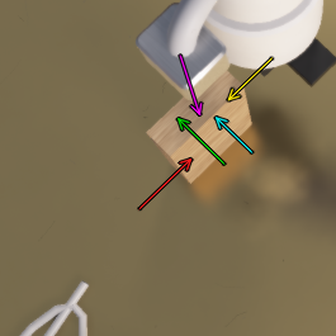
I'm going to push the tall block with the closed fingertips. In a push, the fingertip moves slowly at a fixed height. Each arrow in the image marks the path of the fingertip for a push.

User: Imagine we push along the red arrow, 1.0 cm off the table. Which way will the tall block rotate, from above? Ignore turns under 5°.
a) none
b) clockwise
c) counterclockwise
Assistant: a
